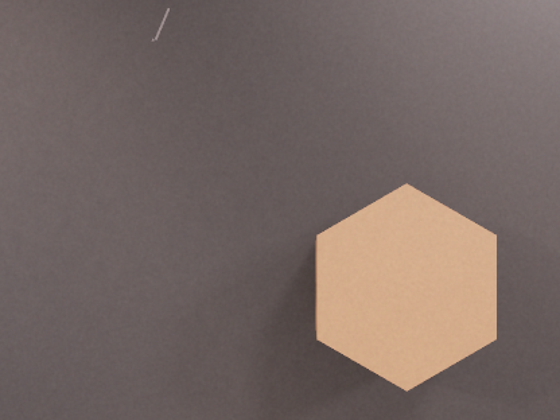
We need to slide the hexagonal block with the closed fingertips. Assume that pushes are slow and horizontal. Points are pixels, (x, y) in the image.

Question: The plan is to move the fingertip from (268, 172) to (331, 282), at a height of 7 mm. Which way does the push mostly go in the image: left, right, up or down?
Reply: down

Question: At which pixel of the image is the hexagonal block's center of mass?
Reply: (397, 286)

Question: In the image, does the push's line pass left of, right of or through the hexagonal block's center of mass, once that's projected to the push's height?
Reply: Left of it

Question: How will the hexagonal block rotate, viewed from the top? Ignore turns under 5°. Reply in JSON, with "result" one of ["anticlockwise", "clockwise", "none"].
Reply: {"result": "anticlockwise"}
